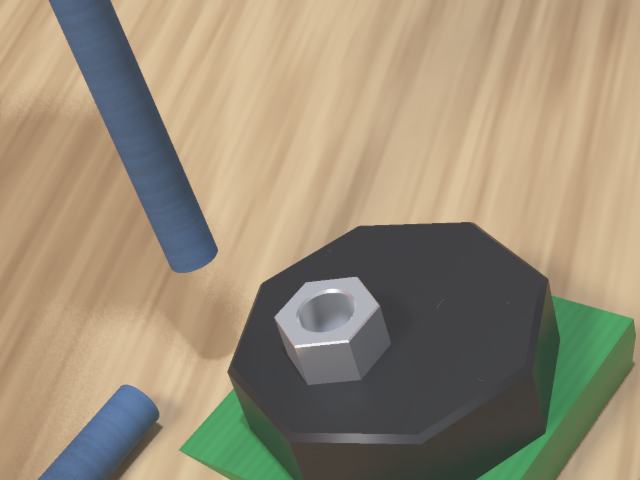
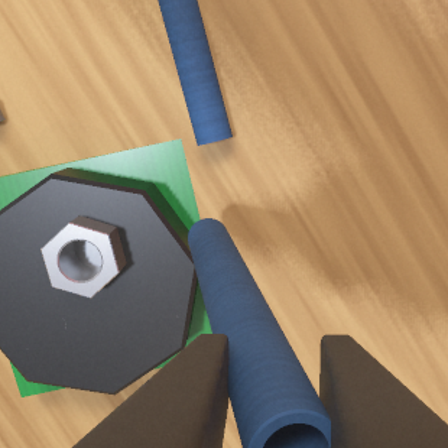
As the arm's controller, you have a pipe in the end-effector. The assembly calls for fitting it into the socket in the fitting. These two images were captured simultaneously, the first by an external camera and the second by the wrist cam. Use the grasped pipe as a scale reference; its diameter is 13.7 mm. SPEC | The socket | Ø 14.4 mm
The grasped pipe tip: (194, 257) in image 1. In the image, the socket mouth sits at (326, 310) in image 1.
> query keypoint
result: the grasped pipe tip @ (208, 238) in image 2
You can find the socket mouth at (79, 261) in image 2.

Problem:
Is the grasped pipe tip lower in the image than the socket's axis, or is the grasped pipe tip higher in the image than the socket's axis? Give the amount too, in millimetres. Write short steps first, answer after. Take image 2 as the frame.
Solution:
Tip at (208, 238), socket at (79, 261)
Gap along the axis ≈ 3.0 mm
Pushed straight in, it lands at (208, 236)
Its miss has a component of 23.9 px toward the top of the picture
Scale that way ≈ 2.87 px/mm
Offset = 23.9 / 2.87 = 8.3 mm
Answer: 8.3 mm higher

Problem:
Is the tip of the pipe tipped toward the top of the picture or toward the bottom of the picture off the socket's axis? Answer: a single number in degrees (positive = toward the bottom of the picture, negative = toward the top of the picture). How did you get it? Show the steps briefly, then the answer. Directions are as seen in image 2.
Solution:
Tip at (208, 238)
50 mm back along its center line: (225, 281)
If it were straight, that would be at (196, 276)
The difference has a component of 5.3 px toward the bottom of the picture
At about 3.69 px/mm, that's 5.3 / 3.69 = 1.4 mm
Its tail end leans asin(1.4 / 50) = 2° that way, so its tip points toward the top of the picture
Answer: -2

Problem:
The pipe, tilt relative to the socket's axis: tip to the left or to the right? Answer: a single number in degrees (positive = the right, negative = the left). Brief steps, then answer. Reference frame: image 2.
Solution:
Tip at (208, 238)
50 mm back along its center line: (225, 281)
If it were straight, that would be at (196, 276)
The difference has a component of 28.5 px to the right
At about 3.83 px/mm, that's 28.5 / 3.83 = 7.4 mm
Its tail end leans asin(7.4 / 50) = 9° that way, so its tip points to the left
Answer: -9
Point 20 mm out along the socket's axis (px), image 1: (306, 251)
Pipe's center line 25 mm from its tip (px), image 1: (159, 180)
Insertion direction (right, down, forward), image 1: [0.24, 0.75, 0.62]
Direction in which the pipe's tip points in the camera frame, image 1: [0.31, 0.81, 0.50]
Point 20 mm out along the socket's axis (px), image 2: (63, 276)
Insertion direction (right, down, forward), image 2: [-0.04, -0.21, 0.98]
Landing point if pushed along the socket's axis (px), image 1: (197, 266)

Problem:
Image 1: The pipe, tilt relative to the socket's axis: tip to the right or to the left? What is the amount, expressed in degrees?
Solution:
2 degrees right

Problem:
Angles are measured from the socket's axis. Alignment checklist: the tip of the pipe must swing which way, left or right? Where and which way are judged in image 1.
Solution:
left
